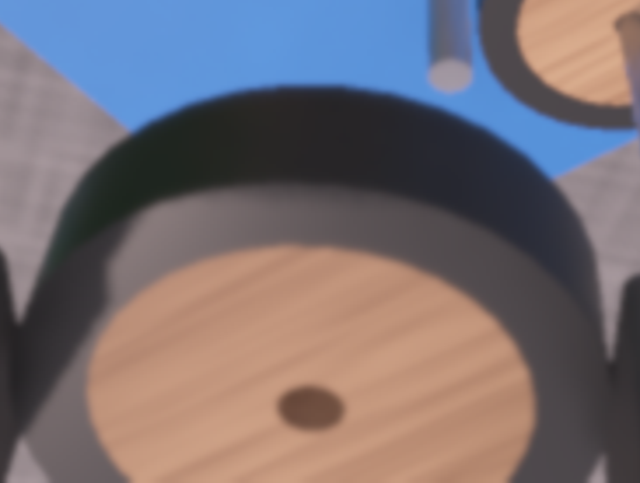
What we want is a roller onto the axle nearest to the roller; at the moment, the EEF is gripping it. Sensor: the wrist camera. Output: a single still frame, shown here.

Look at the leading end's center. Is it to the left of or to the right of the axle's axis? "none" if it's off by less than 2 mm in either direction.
Left
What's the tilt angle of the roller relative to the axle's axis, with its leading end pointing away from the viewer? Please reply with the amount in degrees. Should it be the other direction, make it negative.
5
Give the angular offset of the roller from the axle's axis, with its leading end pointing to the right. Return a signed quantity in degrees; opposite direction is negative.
3
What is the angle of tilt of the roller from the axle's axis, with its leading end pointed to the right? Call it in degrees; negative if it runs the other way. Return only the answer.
3
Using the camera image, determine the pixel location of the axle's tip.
(450,76)
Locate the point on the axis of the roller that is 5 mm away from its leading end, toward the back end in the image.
(318,348)
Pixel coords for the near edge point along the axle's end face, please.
(451,60)
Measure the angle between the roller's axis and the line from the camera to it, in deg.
51 deg
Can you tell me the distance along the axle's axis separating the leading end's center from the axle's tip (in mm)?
21.1 mm
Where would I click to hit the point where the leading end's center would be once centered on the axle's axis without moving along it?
(459,288)
